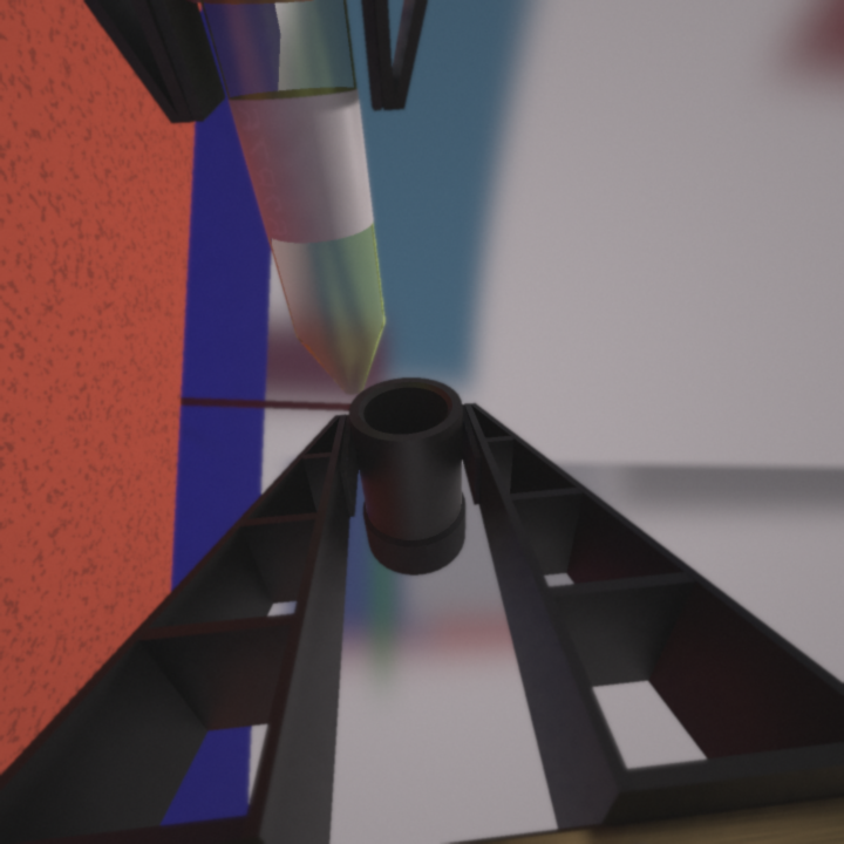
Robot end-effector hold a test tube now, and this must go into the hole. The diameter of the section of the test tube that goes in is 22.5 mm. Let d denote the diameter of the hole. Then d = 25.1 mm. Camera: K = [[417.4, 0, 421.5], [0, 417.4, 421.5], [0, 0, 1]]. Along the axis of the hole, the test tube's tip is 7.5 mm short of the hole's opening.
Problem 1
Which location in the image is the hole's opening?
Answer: [405, 405]
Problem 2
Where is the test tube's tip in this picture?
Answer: [353, 388]
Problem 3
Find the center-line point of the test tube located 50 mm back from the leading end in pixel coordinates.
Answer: [313, 192]
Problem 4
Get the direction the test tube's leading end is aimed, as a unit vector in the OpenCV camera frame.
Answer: [0.05, 0.74, 0.67]
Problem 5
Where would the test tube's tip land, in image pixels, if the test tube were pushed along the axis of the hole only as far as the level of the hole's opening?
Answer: [357, 410]
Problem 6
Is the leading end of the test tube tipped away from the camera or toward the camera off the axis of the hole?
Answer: Away
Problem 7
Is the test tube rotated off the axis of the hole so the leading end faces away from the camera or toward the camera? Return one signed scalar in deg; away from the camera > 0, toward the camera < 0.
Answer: 6
